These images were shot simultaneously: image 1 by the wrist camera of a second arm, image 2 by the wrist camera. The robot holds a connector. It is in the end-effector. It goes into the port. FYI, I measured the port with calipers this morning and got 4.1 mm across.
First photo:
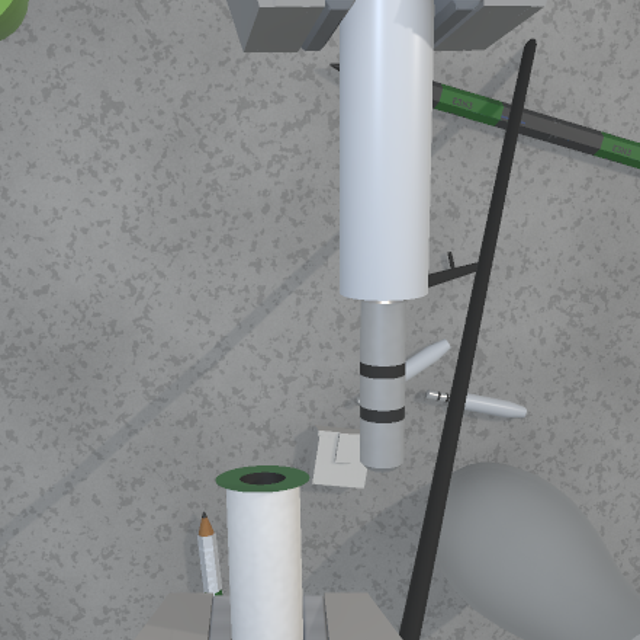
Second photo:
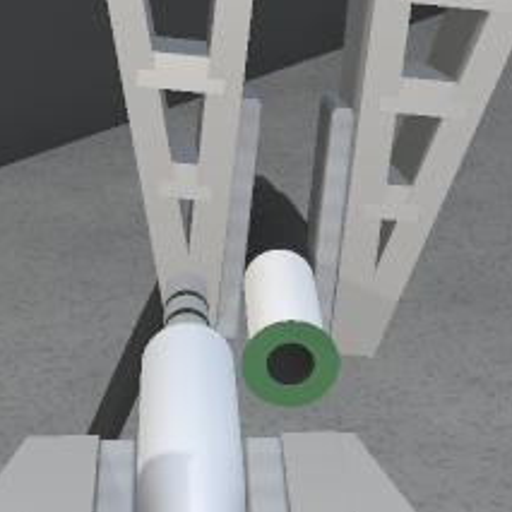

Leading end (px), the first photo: (381, 466)
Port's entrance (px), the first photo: (262, 478)
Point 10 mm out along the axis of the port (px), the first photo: (259, 366)
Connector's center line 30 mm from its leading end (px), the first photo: (385, 71)
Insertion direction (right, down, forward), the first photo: [0.03, 0.99, 0.17]
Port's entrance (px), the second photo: (290, 363)
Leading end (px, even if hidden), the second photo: (186, 289)
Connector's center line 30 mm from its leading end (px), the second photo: (190, 478)
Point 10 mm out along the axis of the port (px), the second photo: (299, 429)
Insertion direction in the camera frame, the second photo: [0.00, -0.33, 0.94]
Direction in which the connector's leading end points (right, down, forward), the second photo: [0.00, -0.25, 0.97]
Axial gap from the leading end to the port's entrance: 3 mm
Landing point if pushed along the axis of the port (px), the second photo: (185, 273)
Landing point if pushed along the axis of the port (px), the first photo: (382, 501)
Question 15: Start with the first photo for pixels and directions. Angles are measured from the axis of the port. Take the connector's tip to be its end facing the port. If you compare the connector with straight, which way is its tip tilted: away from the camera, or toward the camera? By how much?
Away from the camera, 5 degrees
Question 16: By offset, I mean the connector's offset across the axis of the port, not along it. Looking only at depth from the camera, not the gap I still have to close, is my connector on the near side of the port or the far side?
It's on the near side.
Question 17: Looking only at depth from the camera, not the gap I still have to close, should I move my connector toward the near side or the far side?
Toward the far side.
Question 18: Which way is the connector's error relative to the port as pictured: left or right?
Right
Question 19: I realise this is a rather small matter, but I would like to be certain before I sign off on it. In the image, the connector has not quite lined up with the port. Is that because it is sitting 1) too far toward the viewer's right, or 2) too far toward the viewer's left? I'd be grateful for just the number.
1
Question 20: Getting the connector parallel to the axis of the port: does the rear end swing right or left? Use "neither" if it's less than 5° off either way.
neither
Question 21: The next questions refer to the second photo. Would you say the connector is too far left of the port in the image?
Yes
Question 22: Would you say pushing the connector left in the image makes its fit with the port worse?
Yes
